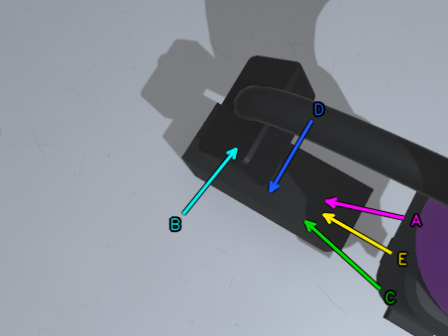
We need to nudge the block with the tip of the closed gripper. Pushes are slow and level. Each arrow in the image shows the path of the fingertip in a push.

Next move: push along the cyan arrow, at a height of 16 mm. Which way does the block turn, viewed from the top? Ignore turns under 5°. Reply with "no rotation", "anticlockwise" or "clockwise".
clockwise
